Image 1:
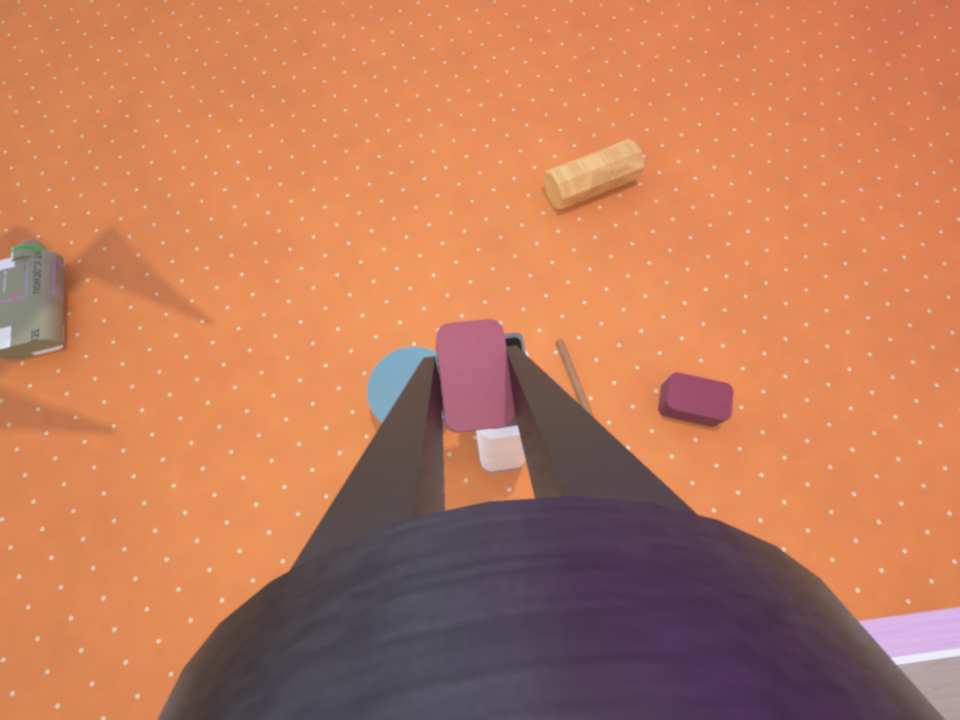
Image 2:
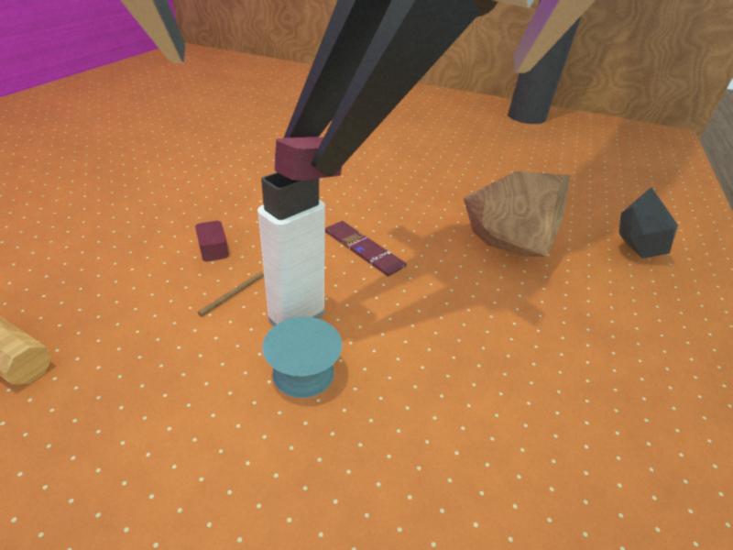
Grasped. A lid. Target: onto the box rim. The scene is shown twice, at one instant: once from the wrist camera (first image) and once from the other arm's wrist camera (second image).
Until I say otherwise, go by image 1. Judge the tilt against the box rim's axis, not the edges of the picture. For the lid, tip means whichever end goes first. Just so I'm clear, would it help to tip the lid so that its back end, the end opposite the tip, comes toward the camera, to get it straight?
No
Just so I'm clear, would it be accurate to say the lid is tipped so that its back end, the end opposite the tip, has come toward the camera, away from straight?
Yes
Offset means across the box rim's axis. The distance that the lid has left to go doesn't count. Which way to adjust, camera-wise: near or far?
Far.
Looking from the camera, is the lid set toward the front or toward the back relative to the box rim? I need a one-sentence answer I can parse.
It is set toward the front.
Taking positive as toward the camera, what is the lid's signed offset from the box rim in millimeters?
+5.0 mm
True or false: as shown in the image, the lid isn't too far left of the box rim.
False
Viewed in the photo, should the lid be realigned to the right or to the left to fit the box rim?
Right
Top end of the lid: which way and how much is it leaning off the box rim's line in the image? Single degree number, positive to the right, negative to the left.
6.4°
